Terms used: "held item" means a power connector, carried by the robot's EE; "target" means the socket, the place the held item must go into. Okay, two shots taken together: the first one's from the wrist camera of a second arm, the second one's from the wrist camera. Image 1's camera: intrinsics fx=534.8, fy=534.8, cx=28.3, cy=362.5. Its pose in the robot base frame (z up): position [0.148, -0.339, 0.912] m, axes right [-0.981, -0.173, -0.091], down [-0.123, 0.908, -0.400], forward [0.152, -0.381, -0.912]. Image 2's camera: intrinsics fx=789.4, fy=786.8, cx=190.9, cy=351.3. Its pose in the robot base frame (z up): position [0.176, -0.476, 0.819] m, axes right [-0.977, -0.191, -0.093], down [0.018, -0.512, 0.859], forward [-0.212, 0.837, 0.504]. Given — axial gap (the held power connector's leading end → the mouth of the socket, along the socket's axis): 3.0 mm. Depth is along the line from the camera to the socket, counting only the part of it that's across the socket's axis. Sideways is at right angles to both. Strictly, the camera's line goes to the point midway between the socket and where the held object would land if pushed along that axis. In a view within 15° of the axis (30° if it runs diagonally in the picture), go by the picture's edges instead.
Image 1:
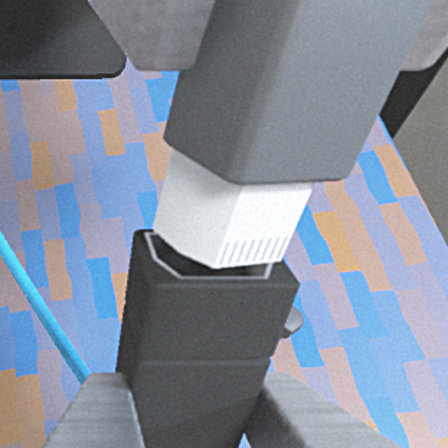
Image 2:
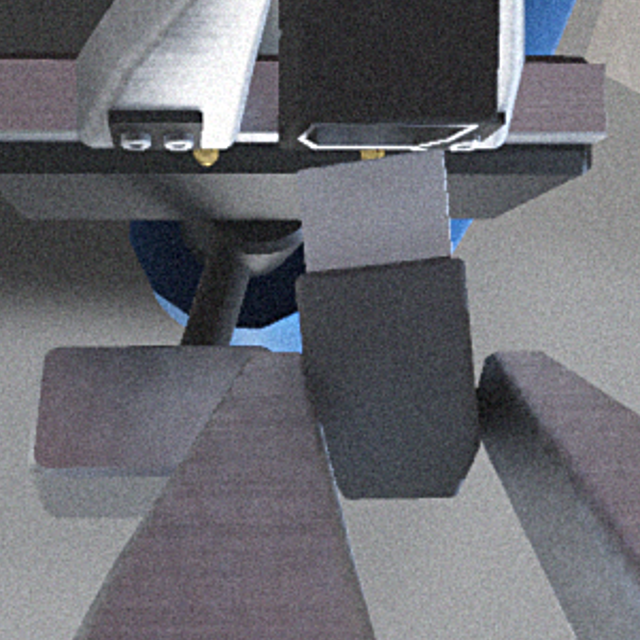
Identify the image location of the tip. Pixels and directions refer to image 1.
(220, 244)
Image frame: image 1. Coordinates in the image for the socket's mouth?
(211, 254)
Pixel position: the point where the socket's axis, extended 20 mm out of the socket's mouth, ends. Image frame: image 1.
(244, 115)
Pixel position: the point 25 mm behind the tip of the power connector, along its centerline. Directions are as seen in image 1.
(290, 48)
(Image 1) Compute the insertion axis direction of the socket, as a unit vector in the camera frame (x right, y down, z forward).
[0.01, 0.76, 0.65]
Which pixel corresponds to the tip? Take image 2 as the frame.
(373, 166)
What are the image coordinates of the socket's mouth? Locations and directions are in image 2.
(378, 136)
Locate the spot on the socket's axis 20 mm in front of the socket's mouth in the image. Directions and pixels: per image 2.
(375, 308)
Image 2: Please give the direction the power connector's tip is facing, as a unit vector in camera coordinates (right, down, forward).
[-0.11, -0.99, -0.06]
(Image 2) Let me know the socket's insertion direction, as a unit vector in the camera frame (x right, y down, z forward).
[0.00, -1.00, -0.08]
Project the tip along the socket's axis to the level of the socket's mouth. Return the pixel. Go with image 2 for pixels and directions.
(373, 141)
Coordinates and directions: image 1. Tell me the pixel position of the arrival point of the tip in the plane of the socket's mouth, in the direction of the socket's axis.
(216, 263)
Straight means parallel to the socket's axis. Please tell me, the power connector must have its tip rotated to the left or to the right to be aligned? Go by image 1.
To the right.
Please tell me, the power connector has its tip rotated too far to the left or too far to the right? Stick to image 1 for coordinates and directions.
Too far to the left.
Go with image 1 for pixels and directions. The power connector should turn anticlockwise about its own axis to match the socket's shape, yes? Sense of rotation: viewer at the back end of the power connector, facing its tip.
No
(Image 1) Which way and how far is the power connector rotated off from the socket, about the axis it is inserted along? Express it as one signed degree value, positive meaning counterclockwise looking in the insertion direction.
+20.6°
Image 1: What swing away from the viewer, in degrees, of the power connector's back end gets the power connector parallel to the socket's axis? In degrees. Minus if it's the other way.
-3.5
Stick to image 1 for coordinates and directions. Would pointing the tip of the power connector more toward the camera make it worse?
Yes
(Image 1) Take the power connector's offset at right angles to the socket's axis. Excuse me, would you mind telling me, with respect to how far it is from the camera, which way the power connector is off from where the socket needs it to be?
Too near the camera
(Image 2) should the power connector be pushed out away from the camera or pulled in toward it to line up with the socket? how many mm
pulled in toward the camera, 2.6 mm
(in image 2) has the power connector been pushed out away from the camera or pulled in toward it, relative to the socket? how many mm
pushed out away from the camera, 2.6 mm
